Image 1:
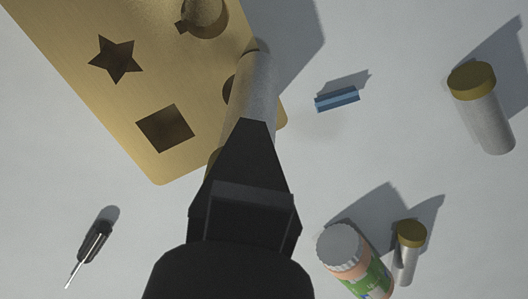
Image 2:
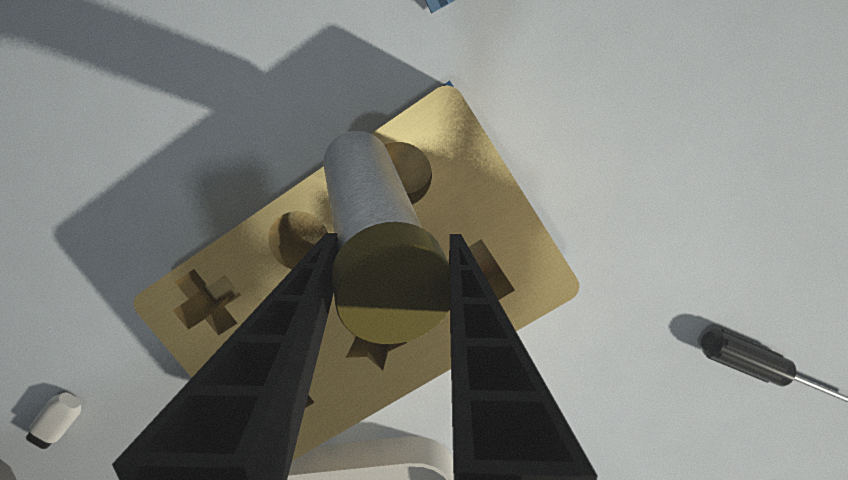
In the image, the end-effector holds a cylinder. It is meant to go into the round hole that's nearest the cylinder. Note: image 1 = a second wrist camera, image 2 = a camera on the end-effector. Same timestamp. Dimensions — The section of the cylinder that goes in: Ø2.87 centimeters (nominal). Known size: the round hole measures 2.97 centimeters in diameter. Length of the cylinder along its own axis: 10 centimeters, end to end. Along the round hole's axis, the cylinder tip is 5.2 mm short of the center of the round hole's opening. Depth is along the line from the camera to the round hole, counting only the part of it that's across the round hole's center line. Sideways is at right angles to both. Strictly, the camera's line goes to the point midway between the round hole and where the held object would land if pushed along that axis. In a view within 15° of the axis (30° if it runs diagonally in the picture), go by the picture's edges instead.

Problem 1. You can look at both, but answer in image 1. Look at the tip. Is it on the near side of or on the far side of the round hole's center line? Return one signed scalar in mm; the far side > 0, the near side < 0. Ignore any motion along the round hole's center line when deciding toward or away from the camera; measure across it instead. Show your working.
Tip at (258, 70), round hole at (243, 91)
Gap along the axis ≈ 5.2 mm
Pushed straight in, it lands at (256, 68)
Its miss has a component of 14.5 px to the near side
Scale that way ≈ 1.33 px/mm
Offset = 14.5 / 1.33 = 10.9 mm
So: -10.9

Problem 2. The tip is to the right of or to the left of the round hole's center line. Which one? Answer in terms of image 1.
right

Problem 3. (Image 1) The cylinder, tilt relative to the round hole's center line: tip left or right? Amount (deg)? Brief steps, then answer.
Tip at (258, 70)
50 mm back along its center line: (250, 118)
If it were straight, that would be at (278, 103)
The difference has a component of 31.6 px left
At about 1.81 px/mm, that's 31.6 / 1.81 = 17.5 mm
Its tail end leans asin(17.5 / 50) = 20° that way, so its tip points right
So: right, 20°

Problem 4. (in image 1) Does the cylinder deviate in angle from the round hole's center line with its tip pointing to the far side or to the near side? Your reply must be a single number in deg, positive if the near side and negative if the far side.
3
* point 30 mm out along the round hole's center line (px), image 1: (251, 111)
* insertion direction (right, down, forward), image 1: [-0.23, -0.53, 0.81]
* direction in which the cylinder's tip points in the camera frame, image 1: [0.07, -0.70, 0.71]
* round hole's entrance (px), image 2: (399, 175)
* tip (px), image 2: (356, 162)
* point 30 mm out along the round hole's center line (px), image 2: (393, 186)
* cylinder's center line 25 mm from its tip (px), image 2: (363, 185)
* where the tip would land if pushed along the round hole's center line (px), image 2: (358, 160)
